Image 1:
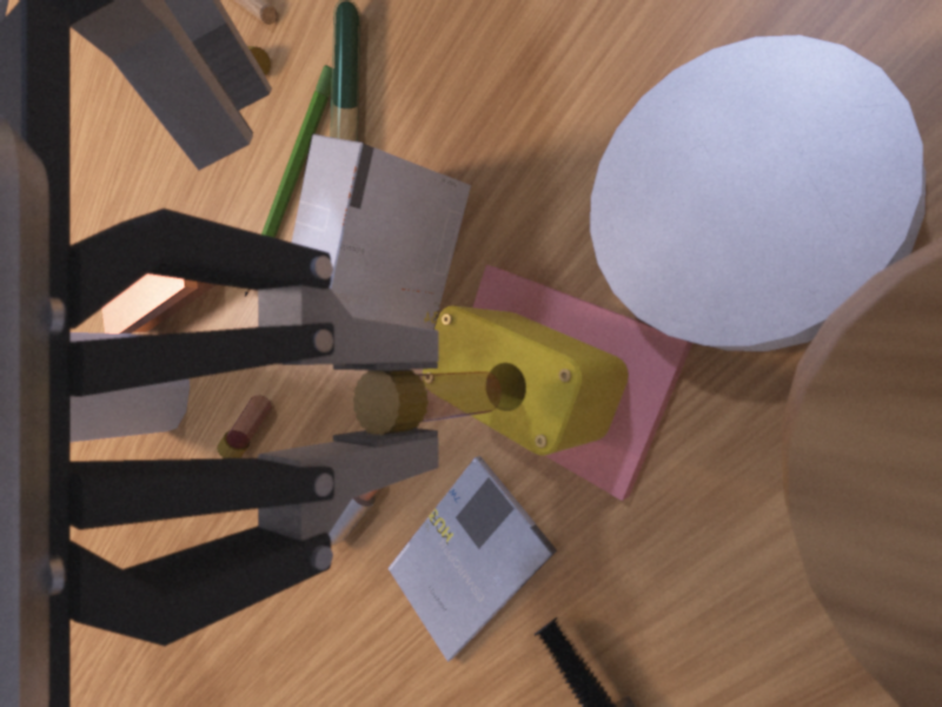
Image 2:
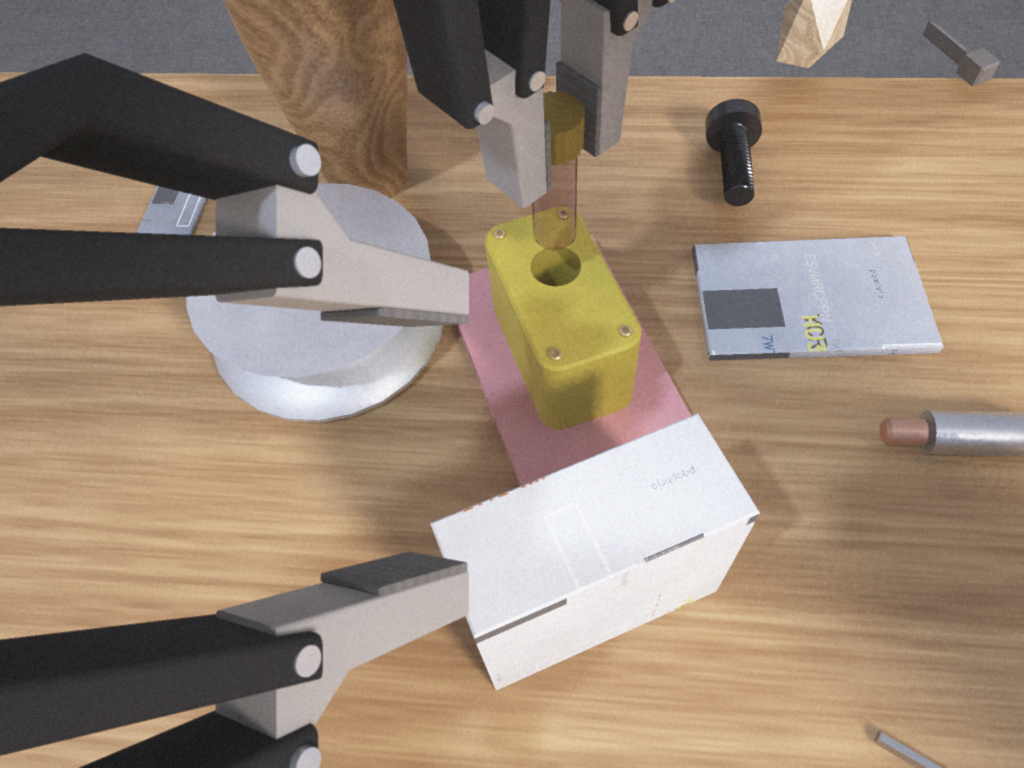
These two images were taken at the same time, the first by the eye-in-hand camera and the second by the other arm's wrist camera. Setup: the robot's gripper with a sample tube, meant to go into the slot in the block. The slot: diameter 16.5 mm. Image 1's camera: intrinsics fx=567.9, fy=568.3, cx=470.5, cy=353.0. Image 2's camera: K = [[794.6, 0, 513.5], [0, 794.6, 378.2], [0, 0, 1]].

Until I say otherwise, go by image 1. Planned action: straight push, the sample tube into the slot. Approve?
Yes. It's lined up and straight, so slide it straight in.
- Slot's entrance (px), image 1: (505,386)
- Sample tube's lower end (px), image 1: (485,392)
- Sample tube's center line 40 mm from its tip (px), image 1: (396,400)
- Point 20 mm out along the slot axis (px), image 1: (469,389)
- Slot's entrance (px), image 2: (555,266)
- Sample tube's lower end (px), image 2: (554,235)
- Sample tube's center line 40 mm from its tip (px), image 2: (552,135)
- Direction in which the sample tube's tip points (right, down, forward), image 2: [0.06, 0.52, 0.85]
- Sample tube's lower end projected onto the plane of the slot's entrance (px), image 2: (555,262)
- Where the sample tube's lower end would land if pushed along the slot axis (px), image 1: (508,389)
